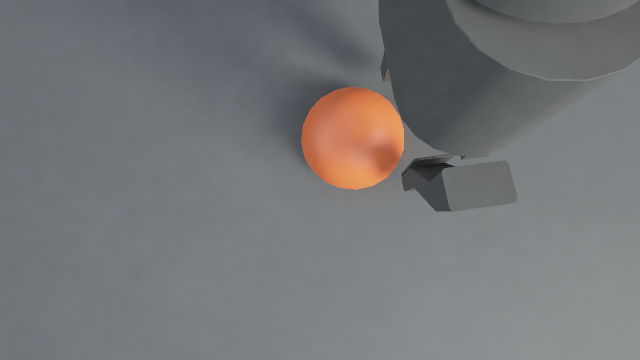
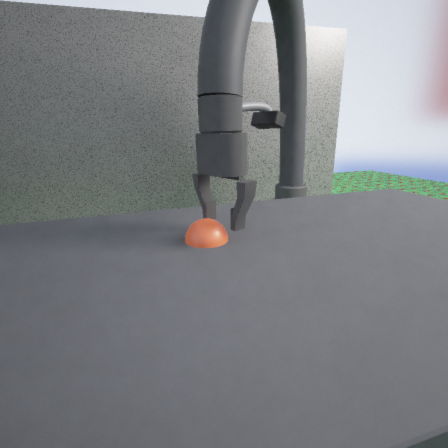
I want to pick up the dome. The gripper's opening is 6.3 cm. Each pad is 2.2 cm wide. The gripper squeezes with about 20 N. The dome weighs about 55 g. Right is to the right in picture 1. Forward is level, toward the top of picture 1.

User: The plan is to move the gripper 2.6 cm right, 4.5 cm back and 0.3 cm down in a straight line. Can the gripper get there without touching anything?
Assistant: Yes
